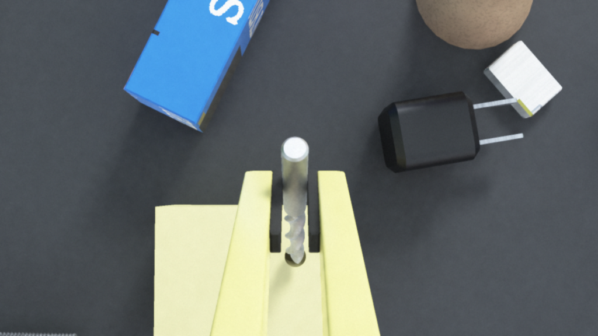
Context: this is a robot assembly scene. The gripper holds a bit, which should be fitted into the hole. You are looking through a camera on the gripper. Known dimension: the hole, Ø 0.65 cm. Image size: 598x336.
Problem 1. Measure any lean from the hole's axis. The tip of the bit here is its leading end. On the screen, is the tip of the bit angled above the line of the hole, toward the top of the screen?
No
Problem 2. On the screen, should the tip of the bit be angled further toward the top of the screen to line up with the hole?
Yes
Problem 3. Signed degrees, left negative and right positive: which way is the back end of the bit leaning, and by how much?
-3°
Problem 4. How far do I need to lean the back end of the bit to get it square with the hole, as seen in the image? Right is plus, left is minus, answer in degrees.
3°
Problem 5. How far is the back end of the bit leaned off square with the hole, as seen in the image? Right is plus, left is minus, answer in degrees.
-3°
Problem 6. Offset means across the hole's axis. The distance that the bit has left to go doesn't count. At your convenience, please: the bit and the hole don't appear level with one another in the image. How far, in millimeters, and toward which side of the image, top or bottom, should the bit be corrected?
Toward the bottom, 0.6 mm
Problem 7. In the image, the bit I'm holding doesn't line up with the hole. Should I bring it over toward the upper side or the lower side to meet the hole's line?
lower
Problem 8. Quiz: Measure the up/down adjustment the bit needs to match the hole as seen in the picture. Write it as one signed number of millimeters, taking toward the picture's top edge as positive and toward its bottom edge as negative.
-0.6 mm
